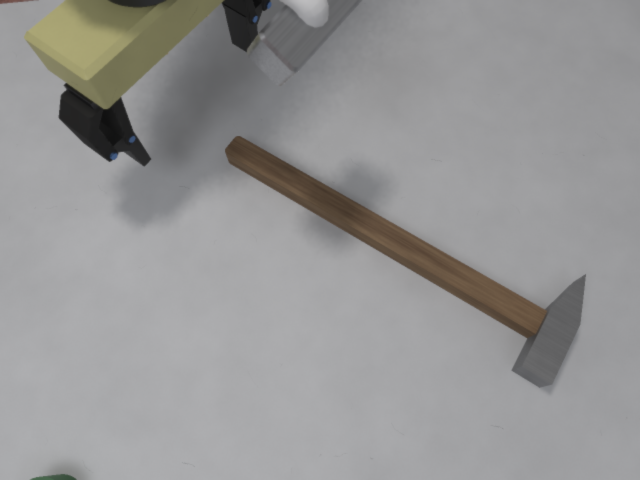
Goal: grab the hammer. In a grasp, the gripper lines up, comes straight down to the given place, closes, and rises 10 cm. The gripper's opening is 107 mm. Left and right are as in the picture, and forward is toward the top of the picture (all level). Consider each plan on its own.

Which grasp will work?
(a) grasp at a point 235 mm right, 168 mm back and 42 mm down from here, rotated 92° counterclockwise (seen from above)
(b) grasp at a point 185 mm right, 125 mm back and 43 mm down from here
(b)
